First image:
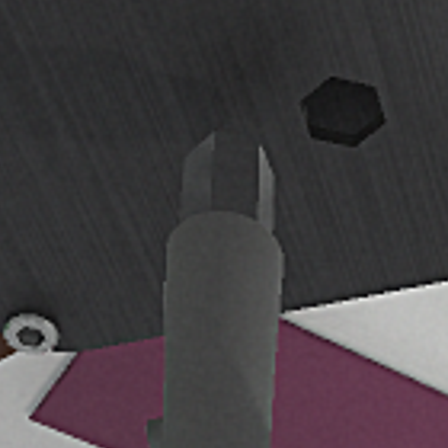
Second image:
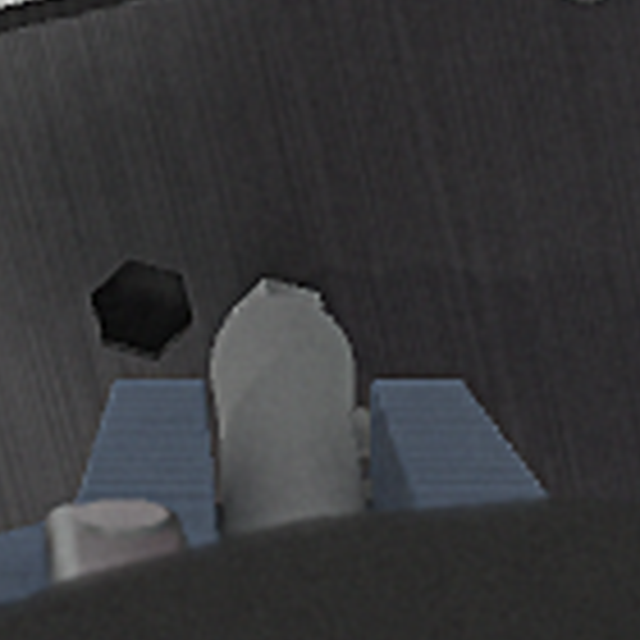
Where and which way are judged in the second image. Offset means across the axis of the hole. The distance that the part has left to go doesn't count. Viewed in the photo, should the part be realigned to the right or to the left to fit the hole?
Left
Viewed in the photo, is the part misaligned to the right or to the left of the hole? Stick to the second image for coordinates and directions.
Right
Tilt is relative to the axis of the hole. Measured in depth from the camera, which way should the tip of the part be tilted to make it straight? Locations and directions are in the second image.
Toward the camera
